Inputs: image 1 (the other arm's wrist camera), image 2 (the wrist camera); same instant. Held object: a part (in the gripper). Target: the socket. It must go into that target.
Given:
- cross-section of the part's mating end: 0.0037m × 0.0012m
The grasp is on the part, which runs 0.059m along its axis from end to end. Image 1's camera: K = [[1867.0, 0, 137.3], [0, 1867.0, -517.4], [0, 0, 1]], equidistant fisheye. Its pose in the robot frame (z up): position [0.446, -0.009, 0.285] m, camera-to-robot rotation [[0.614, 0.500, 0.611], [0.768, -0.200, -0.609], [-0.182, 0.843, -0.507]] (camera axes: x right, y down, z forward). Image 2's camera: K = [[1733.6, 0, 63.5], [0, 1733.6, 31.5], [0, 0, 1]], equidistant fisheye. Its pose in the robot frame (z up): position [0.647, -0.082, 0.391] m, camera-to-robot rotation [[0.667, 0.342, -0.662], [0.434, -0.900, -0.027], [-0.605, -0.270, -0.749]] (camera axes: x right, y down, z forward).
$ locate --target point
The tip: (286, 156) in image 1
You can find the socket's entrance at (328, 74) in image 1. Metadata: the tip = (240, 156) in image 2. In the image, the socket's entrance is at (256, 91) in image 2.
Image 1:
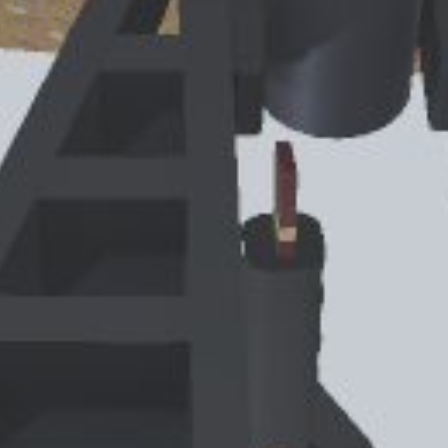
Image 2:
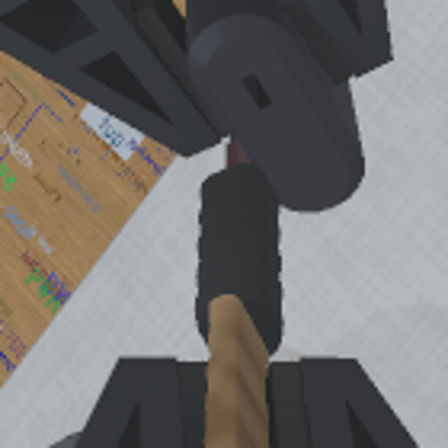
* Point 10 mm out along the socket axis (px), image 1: (319, 169)
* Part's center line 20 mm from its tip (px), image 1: (279, 346)
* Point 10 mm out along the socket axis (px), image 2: (263, 150)
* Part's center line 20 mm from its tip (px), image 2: (239, 267)
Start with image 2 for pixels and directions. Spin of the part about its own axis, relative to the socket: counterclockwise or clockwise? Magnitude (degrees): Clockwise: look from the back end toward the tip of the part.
4° clockwise
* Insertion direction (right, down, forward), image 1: [0.00, -0.90, -0.44]
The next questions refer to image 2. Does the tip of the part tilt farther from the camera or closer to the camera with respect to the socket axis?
Farther
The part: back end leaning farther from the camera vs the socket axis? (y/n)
No
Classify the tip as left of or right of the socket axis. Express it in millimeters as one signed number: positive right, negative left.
-2
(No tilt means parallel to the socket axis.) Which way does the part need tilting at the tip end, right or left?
Left
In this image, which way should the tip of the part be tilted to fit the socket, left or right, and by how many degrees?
Left, 2 degrees
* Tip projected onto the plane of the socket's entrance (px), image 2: (235, 104)
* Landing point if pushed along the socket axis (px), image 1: (292, 72)
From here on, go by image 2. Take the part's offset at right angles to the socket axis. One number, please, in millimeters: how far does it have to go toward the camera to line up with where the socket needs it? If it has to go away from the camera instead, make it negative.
+1 mm
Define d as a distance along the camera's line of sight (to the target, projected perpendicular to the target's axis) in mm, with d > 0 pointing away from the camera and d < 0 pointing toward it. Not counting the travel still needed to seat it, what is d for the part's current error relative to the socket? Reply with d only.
1
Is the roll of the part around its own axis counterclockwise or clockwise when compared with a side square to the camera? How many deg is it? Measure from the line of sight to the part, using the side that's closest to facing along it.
25° counterclockwise
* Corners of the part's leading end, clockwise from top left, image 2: (225, 142), (237, 137), (254, 170), (242, 174)
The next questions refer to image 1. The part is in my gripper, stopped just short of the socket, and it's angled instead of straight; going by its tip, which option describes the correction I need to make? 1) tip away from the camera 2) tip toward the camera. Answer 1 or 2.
2
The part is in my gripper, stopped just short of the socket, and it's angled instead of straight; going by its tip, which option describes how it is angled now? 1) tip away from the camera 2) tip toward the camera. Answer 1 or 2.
1
